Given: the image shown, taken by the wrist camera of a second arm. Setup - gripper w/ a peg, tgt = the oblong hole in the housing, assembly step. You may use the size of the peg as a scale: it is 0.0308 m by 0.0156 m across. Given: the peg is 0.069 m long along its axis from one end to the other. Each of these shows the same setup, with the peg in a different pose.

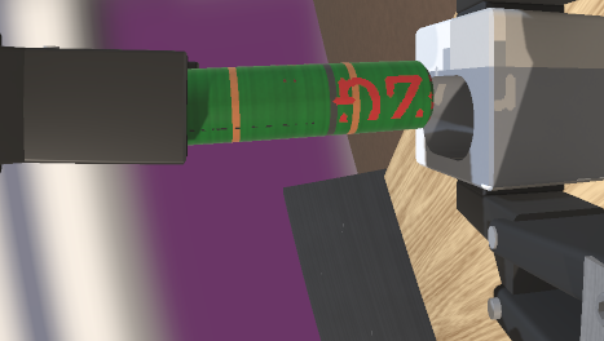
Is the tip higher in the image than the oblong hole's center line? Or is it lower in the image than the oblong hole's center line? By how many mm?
higher, 5.5 mm
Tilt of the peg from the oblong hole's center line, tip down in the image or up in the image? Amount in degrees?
up, 3°
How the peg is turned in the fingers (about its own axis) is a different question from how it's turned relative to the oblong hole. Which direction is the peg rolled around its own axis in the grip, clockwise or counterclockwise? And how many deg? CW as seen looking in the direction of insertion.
0°
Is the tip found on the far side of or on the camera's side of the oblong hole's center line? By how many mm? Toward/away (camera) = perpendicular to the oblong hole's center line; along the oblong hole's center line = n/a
far side, 1.3 mm
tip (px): [410, 94]
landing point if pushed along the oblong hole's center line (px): [442, 94]

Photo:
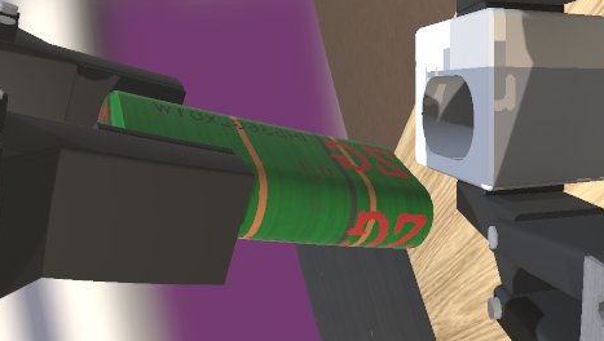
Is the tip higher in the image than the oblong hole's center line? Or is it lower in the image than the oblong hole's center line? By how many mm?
lower, 18.8 mm
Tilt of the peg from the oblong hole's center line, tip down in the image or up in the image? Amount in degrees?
down, 9°
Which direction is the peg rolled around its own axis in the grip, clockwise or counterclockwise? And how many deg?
clockwise, 10°
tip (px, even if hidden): [397, 196]
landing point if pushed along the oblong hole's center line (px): [445, 193]

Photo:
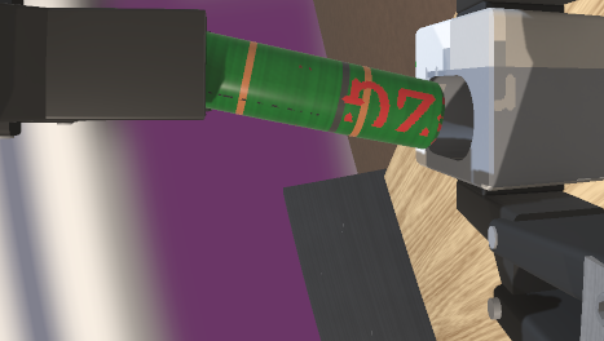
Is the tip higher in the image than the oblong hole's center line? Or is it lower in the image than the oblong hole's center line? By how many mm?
higher, 0.5 mm
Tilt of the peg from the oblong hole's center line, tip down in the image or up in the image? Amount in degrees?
down, 12°
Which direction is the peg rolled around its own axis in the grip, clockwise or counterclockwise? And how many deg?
0°
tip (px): [422, 115]
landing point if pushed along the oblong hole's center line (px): [445, 114]

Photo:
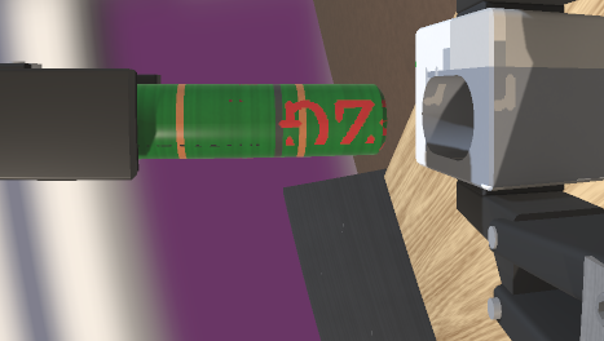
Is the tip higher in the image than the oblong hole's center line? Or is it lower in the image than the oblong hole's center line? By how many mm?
0.0 mm
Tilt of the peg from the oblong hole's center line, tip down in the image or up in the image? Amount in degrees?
0°
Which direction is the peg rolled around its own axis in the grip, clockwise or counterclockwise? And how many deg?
0°
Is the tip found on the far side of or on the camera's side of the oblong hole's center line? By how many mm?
0.0 mm
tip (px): [371, 117]
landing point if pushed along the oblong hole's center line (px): [445, 116]

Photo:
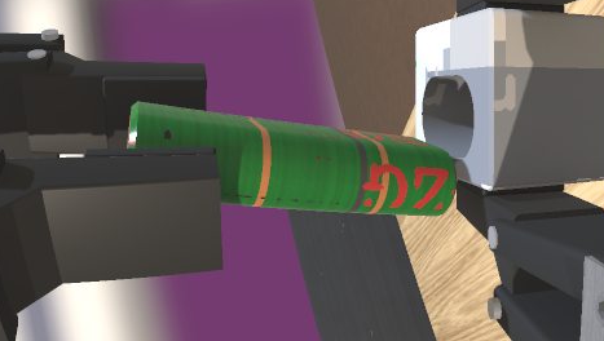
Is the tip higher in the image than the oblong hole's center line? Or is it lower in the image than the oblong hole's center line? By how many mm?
lower, 14.0 mm
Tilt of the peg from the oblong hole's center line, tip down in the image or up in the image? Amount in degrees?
down, 7°
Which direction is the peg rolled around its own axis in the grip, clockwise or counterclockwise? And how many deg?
counterclockwise, 18°
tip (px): [425, 174]
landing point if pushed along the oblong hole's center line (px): [446, 173]

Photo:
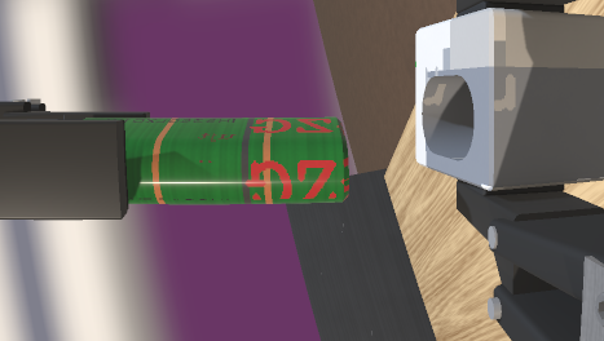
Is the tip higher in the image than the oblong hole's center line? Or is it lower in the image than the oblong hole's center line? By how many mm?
lower, 9.3 mm
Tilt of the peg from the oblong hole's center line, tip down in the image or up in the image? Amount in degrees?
0°
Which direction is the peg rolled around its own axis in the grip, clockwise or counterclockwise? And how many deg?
clockwise, 13°
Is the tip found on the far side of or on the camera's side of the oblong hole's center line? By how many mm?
far side, 7.3 mm
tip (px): [343, 157]
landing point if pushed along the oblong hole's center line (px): [436, 154]

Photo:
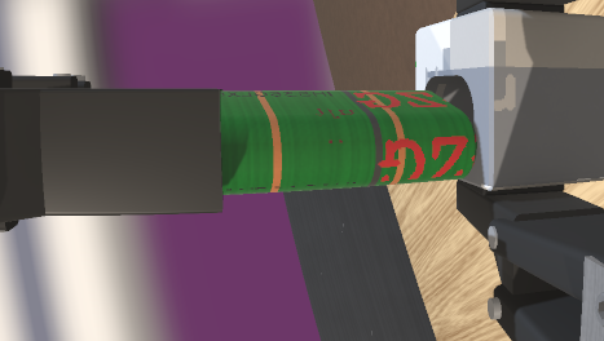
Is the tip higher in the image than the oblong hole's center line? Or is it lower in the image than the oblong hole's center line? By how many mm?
lower, 3.9 mm
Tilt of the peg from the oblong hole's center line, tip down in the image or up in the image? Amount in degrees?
up, 1°
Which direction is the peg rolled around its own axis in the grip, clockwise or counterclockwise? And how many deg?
clockwise, 16°
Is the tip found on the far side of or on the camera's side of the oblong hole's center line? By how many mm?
camera's side, 5.4 mm
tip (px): [446, 132]
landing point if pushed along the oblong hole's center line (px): [453, 132]

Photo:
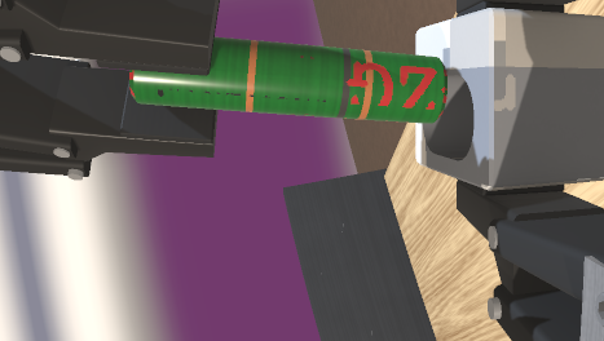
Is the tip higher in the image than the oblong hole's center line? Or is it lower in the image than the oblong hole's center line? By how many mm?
higher, 6.1 mm
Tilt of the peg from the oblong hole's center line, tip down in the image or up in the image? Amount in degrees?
down, 4°
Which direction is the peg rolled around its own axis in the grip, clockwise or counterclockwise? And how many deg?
clockwise, 29°
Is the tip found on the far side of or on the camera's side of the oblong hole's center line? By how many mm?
far side, 2.1 mm
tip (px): [428, 91]
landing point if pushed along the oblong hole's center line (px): [441, 91]
